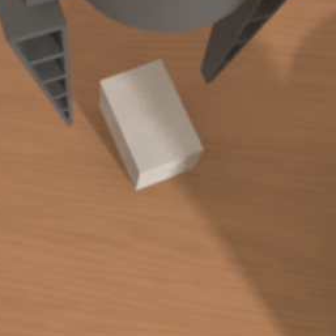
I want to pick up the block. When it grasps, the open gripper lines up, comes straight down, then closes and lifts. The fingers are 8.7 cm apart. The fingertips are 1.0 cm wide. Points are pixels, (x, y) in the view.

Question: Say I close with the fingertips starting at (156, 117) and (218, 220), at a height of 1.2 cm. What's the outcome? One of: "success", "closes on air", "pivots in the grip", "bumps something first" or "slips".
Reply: bumps something first
